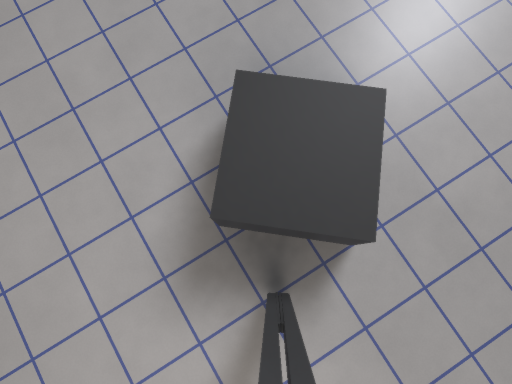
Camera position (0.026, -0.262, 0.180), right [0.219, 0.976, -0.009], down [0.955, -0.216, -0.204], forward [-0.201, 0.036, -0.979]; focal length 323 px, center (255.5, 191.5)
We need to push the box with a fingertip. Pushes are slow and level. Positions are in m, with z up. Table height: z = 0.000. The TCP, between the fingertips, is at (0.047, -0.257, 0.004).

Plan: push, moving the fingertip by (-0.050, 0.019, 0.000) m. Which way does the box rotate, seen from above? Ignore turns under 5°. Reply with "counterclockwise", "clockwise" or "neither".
neither
